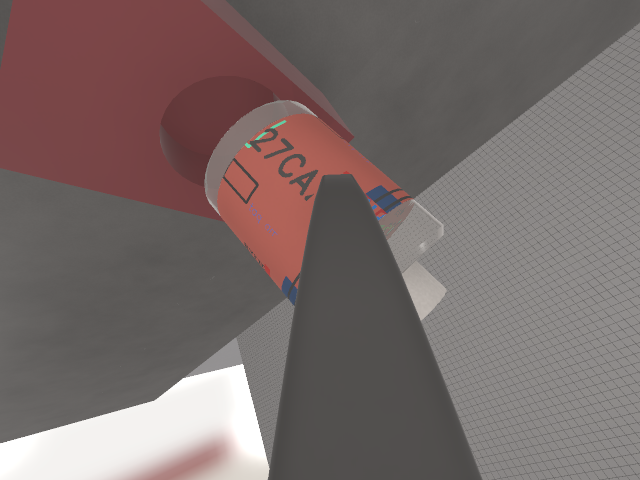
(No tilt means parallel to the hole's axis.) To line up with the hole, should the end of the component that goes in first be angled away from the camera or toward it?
away
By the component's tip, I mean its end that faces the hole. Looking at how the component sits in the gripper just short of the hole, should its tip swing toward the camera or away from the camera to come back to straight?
Its tip should swing 8° away from the camera.
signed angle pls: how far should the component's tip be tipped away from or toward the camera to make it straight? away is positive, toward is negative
+8°
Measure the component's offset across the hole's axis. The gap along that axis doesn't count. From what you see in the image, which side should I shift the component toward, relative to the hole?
The left
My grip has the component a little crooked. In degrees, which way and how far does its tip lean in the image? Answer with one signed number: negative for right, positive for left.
18°
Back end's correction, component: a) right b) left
b
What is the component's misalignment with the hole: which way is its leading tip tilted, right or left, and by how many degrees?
Left, 18 degrees
